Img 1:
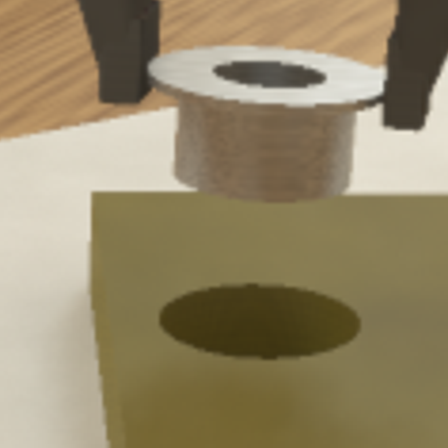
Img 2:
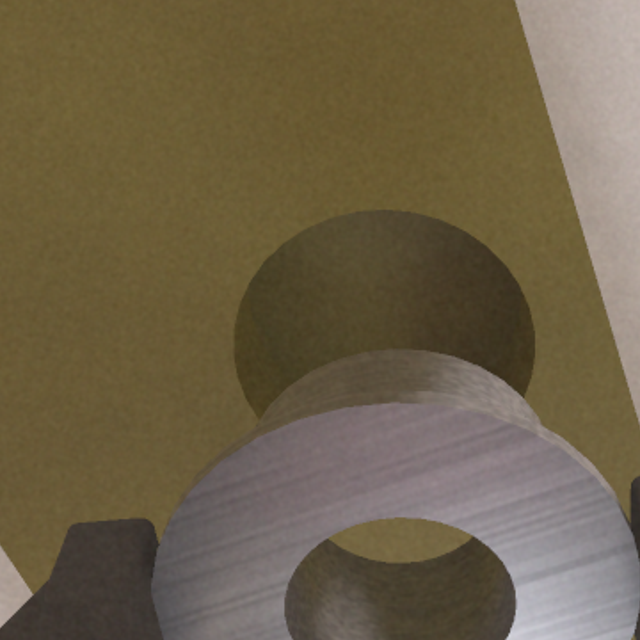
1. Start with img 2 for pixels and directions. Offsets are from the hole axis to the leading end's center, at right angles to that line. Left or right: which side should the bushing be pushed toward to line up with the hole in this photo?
left
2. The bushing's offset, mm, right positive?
1.6 mm
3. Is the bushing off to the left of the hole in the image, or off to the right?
It's off to the right.
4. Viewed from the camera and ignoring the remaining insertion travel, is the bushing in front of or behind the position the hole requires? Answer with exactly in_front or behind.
behind
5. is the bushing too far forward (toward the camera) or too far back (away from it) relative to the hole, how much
too far back, 2.0 mm
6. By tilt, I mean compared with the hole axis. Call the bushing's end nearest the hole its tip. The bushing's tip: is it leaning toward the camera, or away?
toward
